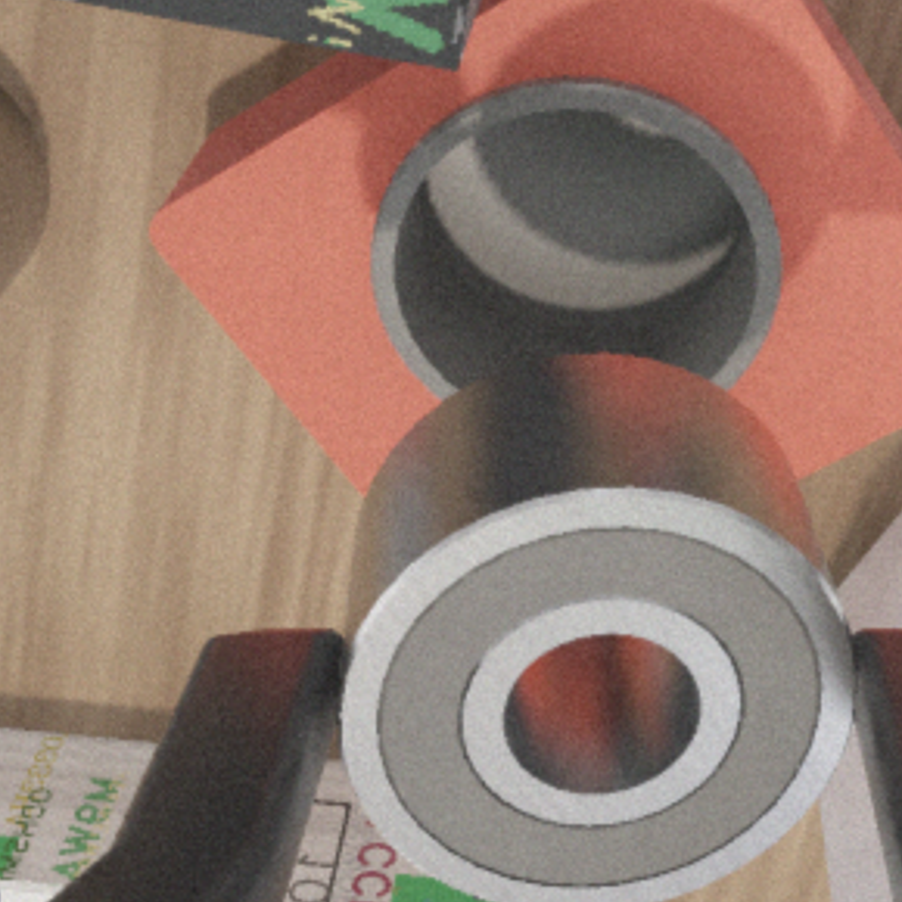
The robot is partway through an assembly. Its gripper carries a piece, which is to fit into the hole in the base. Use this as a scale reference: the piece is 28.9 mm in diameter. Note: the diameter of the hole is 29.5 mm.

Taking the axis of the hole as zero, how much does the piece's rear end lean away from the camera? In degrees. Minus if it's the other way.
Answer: -2.6
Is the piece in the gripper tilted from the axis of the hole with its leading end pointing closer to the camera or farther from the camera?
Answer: farther
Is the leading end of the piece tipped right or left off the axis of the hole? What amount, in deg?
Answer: left, 6.6°
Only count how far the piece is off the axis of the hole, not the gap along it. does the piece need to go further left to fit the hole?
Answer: yes
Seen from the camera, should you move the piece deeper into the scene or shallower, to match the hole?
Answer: Shallower
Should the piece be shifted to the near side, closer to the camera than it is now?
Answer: Yes
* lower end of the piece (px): [582, 554]
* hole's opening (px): [575, 277]
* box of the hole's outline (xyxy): [393, 110, 756, 430]
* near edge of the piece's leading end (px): [598, 353]
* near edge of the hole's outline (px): [588, 109]
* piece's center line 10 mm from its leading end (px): [596, 663]
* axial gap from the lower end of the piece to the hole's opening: 29.6 mm
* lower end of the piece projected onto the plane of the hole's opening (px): [598, 315]
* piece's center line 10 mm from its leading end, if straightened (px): [575, 668]
